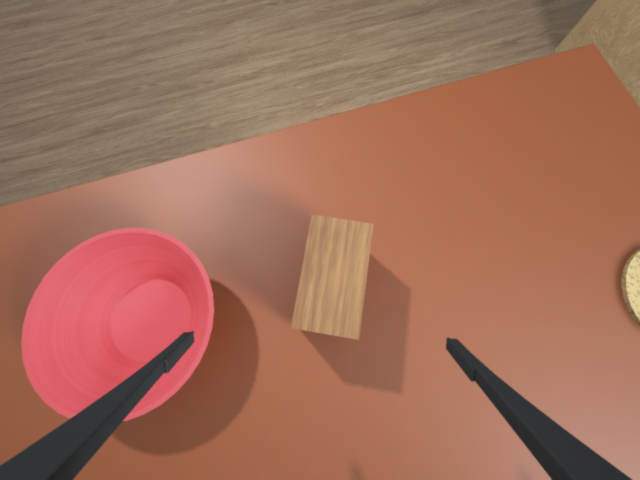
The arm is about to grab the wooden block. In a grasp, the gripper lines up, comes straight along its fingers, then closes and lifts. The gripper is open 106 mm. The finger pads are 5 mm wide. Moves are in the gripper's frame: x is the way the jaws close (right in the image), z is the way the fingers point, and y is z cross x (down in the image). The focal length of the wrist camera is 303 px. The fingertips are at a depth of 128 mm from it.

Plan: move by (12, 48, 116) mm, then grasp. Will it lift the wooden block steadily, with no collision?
Yes

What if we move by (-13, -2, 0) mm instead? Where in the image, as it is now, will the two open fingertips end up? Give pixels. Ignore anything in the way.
(164, 331) and (416, 337)

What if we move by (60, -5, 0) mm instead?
(335, 328) and (590, 334)
